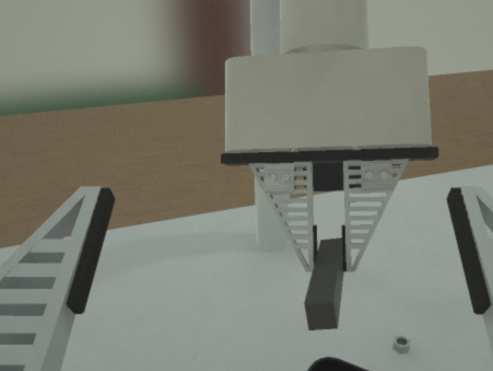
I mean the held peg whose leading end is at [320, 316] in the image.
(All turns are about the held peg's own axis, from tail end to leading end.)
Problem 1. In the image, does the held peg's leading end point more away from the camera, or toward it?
Toward
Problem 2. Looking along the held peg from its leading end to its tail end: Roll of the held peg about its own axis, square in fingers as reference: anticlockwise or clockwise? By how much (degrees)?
6° anticlockwise
